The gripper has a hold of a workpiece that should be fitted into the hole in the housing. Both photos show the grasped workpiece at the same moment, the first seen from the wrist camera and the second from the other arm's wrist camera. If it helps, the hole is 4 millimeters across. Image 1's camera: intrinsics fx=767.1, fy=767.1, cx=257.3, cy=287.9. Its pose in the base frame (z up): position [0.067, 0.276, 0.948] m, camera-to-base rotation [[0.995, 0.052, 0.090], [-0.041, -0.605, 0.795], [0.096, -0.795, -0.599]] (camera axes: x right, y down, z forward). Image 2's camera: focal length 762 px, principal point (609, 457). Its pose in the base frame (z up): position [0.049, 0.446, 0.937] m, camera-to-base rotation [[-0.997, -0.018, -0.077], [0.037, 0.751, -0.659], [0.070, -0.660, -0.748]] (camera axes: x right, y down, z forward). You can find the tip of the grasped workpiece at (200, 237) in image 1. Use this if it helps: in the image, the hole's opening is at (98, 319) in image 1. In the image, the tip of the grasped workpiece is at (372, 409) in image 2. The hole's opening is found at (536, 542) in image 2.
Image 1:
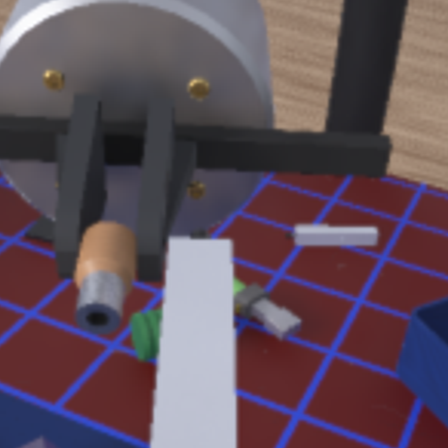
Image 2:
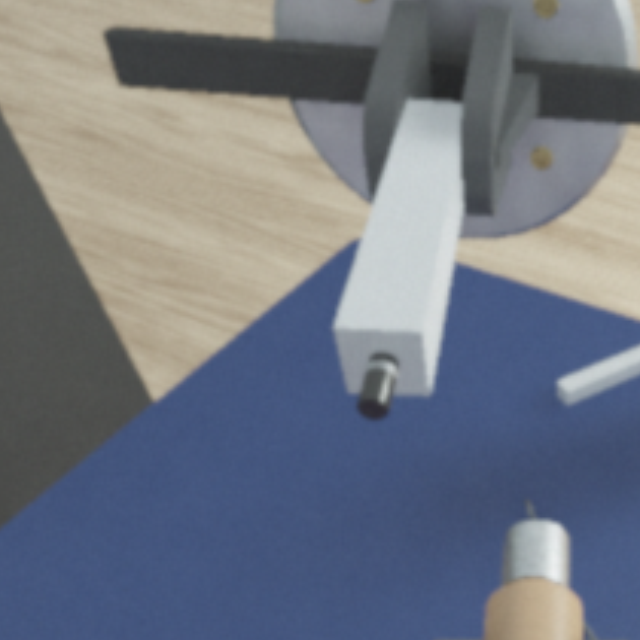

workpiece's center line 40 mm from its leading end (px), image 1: (194, 412)
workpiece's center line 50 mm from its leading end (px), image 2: (427, 183)
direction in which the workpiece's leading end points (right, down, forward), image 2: [0.04, 0.74, -0.67]
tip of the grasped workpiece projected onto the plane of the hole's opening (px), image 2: (371, 412)
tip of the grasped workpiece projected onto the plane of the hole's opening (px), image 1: (200, 235)
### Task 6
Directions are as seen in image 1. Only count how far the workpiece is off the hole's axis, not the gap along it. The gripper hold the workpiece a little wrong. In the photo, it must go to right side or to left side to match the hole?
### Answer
Left side
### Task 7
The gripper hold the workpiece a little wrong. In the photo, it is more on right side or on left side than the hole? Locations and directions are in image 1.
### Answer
Right side
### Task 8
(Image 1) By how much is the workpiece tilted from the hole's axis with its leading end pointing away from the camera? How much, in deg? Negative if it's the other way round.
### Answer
+5
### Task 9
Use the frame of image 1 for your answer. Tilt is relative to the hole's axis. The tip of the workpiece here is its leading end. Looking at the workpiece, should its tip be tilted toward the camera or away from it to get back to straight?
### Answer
toward
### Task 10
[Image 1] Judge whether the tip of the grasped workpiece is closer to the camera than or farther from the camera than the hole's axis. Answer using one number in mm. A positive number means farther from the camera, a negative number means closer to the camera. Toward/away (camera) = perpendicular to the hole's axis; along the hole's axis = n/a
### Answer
-22.9
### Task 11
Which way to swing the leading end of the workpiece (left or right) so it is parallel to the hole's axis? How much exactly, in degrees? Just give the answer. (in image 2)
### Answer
left, 1 degree
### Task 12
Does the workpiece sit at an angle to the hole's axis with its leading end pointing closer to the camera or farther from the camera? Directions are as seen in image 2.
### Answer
farther
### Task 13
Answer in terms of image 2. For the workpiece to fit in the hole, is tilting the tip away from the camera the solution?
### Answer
No
